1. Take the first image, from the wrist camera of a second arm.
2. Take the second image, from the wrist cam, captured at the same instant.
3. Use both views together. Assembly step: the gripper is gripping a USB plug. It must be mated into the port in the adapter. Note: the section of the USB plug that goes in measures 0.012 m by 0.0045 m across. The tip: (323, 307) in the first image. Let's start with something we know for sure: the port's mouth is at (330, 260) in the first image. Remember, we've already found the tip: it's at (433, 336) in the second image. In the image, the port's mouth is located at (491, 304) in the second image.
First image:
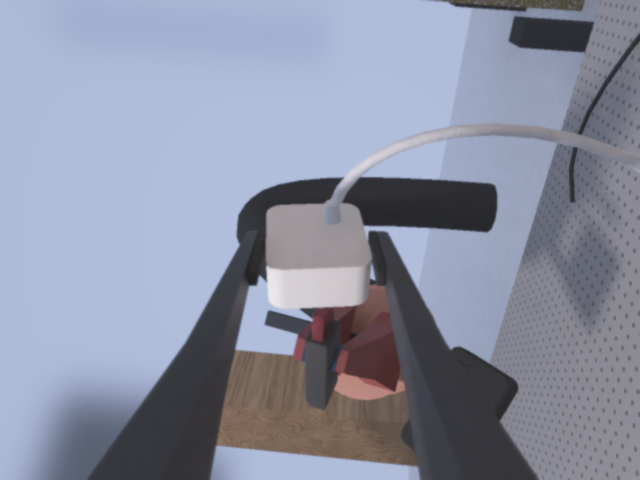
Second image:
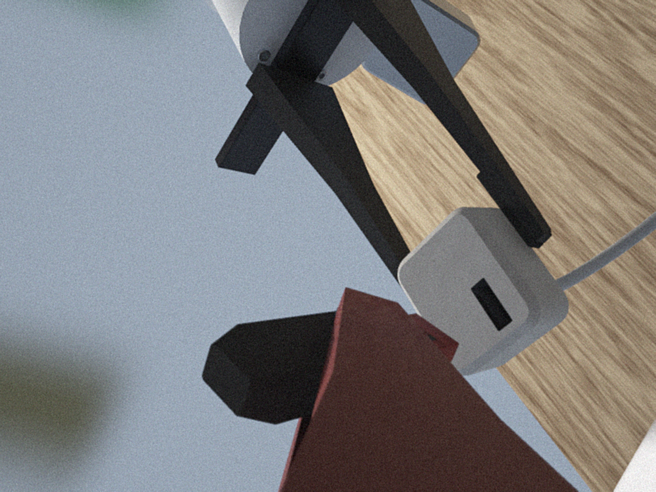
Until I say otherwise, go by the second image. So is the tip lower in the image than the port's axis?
Yes
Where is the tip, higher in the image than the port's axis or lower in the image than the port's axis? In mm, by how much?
Lower, 4.7 mm
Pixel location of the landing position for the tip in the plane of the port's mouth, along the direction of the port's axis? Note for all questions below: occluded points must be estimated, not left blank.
(497, 323)
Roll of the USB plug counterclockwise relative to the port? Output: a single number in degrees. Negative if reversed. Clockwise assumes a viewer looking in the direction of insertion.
25.7
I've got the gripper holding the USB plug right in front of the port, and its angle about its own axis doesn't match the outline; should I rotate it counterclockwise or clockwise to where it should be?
Rotate it 25.7° clockwise.
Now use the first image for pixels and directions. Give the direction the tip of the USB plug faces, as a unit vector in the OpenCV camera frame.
[0.01, -0.82, -0.57]
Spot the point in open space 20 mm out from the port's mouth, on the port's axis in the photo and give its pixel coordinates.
(328, 305)
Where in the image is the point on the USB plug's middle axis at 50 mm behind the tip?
(321, 394)
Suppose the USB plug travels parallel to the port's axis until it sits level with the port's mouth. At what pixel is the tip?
(325, 252)
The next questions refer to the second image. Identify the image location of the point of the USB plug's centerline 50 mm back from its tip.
(239, 376)
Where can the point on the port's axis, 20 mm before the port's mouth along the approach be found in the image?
(440, 312)
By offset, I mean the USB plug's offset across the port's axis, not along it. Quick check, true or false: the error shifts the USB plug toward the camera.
True
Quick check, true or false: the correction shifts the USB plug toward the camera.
False
